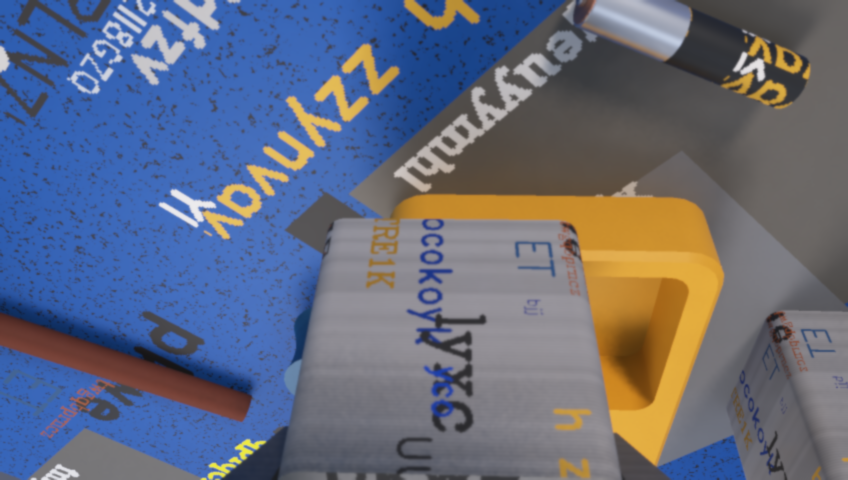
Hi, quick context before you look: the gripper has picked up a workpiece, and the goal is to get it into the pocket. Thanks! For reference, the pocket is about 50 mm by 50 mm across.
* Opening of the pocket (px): (563, 348)
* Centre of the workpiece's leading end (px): (450, 306)
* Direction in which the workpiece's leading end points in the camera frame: [0.03, -0.66, 0.75]
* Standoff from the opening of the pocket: 10 mm
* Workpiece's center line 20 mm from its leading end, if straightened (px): (448, 387)
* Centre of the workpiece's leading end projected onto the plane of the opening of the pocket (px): (451, 272)
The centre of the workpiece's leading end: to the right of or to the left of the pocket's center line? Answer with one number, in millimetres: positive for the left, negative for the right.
24
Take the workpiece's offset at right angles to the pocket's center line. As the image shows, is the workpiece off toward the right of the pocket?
No
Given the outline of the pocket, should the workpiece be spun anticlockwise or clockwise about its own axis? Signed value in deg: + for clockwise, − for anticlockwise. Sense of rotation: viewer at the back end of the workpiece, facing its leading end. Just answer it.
0
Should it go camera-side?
No.
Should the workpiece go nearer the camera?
No
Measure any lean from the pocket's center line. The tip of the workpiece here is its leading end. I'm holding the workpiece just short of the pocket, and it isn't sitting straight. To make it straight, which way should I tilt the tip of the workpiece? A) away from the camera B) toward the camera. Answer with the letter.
B
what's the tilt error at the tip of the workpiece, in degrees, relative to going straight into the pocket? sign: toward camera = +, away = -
-2°
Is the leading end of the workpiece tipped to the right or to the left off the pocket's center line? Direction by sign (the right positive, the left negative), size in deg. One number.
-1
